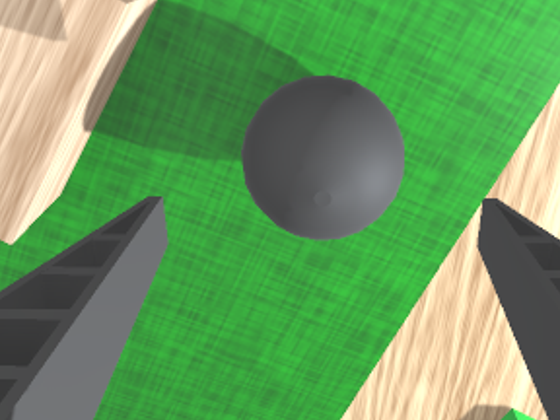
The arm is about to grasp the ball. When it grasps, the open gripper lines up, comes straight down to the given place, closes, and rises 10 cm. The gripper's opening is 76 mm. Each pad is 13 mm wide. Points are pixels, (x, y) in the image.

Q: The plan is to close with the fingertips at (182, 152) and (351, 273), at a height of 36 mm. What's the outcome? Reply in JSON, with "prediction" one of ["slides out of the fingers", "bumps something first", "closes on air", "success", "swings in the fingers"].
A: {"prediction": "slides out of the fingers"}
